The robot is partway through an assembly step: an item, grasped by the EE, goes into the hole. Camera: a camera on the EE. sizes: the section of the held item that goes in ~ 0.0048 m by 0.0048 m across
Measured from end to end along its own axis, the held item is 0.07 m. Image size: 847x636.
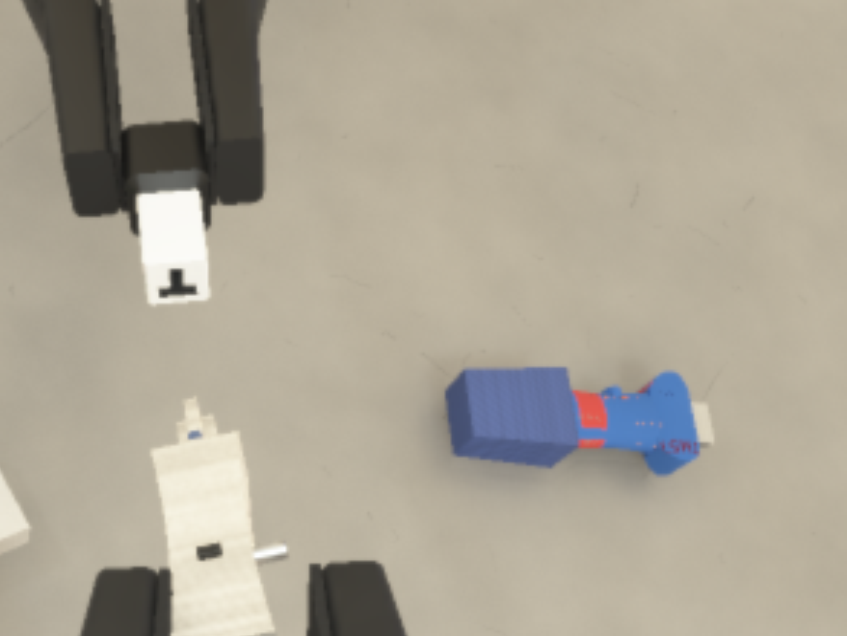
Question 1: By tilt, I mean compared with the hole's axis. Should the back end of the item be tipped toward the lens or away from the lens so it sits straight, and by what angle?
Away from the lens, 20°

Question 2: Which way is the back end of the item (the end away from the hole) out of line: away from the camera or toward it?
Toward it

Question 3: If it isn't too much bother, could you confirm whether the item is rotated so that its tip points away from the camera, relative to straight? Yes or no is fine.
Yes

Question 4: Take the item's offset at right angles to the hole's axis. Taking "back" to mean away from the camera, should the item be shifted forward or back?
forward

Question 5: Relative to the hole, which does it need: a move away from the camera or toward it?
toward
